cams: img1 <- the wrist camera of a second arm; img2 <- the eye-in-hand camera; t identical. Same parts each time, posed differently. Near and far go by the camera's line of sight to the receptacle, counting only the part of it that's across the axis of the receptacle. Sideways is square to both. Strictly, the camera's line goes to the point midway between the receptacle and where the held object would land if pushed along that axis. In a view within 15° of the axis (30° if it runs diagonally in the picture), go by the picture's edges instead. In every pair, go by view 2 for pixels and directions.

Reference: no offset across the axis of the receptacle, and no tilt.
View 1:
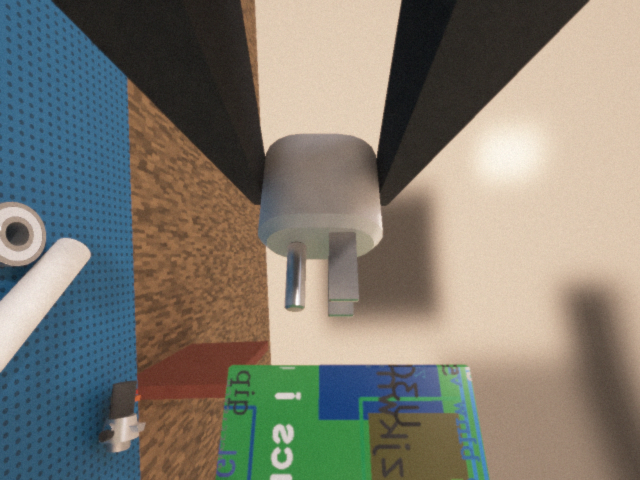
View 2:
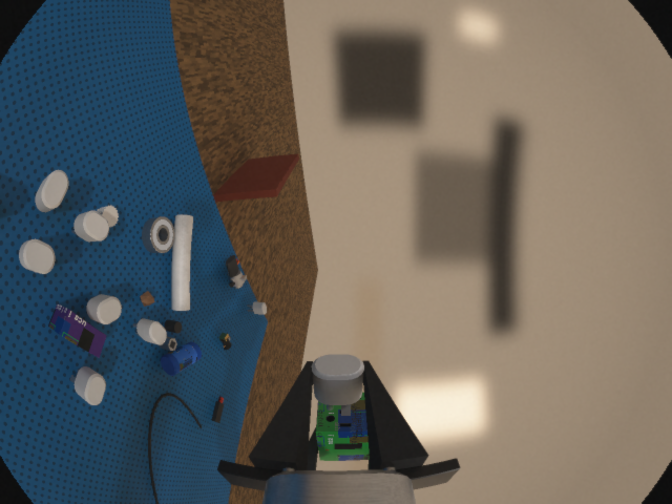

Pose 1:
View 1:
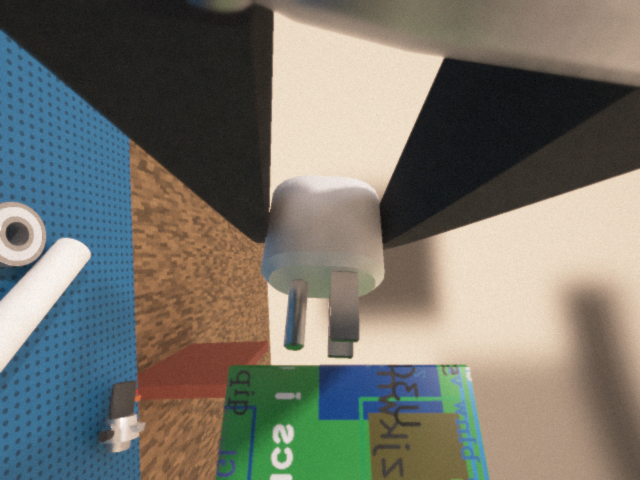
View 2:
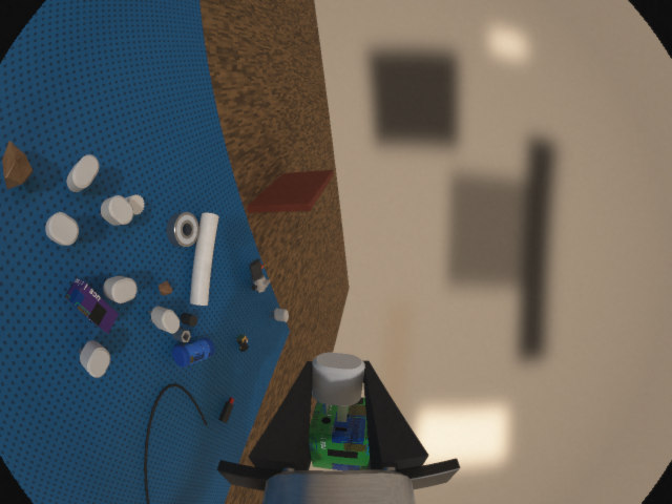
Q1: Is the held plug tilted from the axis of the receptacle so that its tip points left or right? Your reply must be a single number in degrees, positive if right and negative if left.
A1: -3
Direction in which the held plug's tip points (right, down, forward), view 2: [-0.05, 0.99, 0.13]

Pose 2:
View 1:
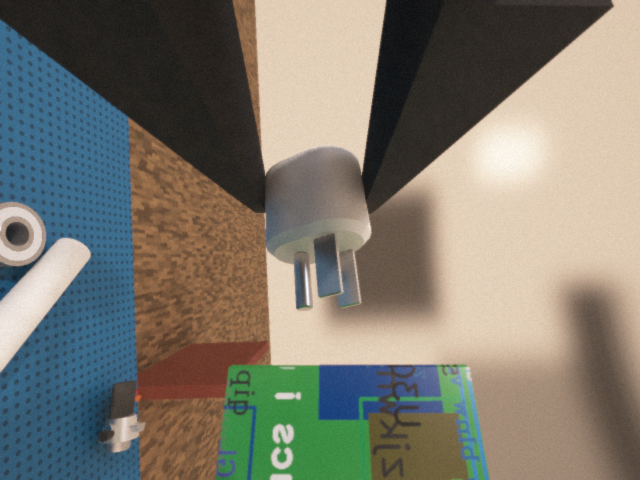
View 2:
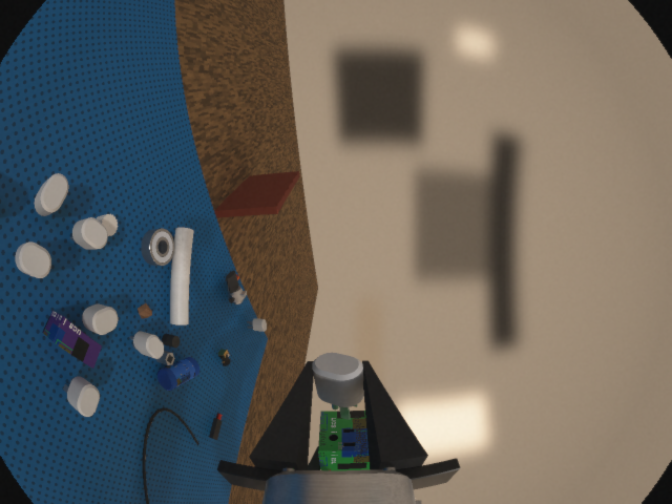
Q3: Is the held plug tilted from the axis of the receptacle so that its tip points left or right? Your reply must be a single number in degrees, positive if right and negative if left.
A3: 5
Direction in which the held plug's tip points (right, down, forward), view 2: [0.10, 0.96, 0.26]

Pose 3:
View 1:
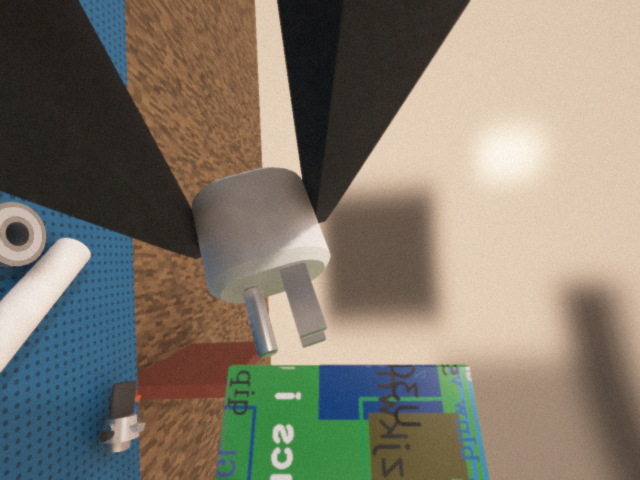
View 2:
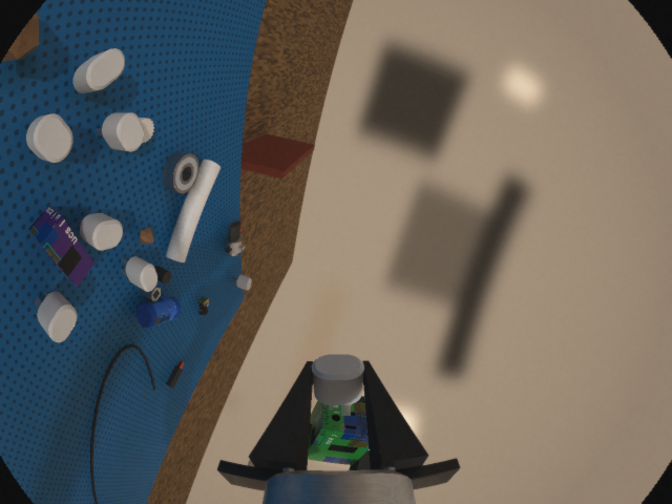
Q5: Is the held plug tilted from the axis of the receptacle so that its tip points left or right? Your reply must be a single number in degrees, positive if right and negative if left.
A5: 17
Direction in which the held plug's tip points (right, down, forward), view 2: [0.01, 0.95, 0.32]
